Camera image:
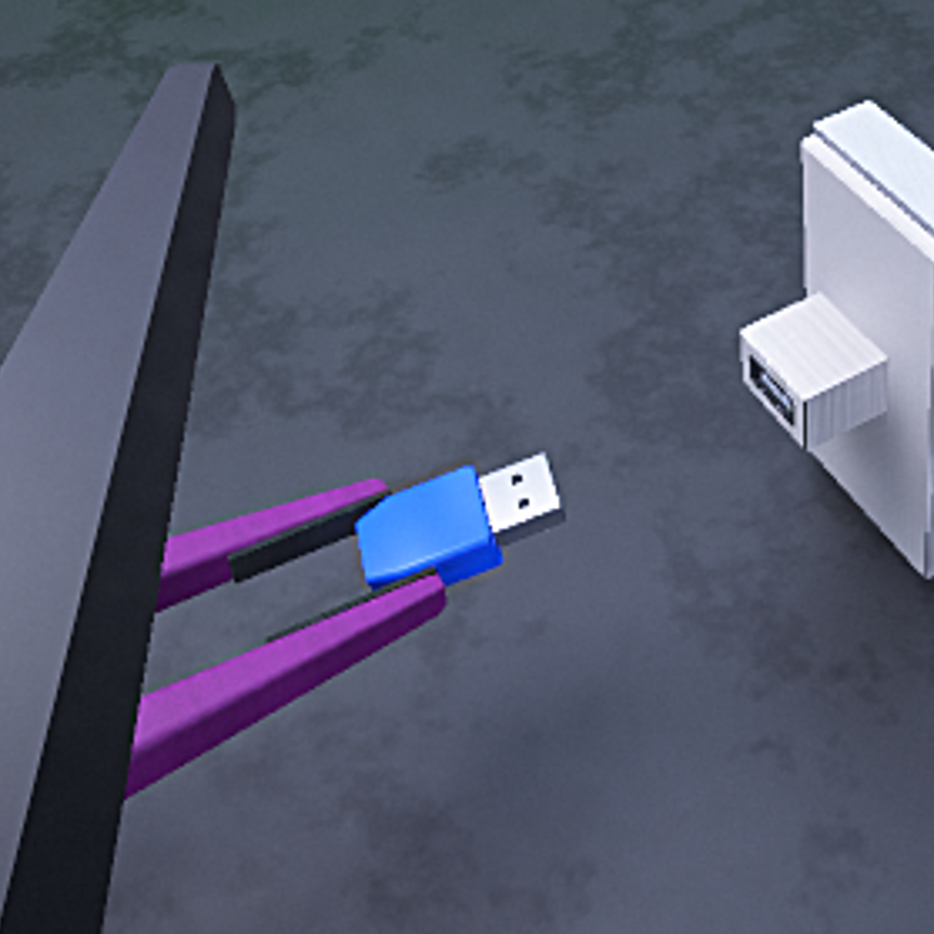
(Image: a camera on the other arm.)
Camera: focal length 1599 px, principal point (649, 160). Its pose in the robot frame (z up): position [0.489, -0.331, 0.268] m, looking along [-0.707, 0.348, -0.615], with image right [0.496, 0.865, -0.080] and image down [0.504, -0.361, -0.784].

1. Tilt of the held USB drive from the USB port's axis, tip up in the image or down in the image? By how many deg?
down, 5 degrees

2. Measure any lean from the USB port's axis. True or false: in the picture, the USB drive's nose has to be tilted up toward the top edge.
True

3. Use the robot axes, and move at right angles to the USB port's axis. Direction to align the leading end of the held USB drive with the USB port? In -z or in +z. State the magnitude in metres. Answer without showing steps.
-z, 0.0035 m

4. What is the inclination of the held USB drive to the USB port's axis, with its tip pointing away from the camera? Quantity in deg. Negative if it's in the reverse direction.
-16

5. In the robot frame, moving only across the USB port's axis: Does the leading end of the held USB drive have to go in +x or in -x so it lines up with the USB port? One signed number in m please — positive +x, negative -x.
-0.0010

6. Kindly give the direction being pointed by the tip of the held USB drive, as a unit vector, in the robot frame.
[0.24, 0.96, 0.16]

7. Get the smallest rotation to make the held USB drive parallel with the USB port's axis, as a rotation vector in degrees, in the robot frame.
[-9, 0, 14]

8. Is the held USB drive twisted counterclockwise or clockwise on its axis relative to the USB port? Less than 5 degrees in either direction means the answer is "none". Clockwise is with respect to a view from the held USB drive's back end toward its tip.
none

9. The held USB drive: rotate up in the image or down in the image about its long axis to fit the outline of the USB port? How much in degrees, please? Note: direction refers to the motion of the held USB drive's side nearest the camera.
0 degrees
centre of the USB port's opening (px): (772, 390)
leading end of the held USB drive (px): (556, 486)
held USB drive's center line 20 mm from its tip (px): (442, 531)
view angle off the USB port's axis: 69 degrees
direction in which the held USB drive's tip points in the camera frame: [0.93, -0.35, 0.07]

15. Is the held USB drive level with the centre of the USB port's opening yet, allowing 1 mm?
no
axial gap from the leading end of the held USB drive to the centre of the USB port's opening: 0.0430 m
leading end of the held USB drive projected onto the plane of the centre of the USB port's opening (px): (774, 379)
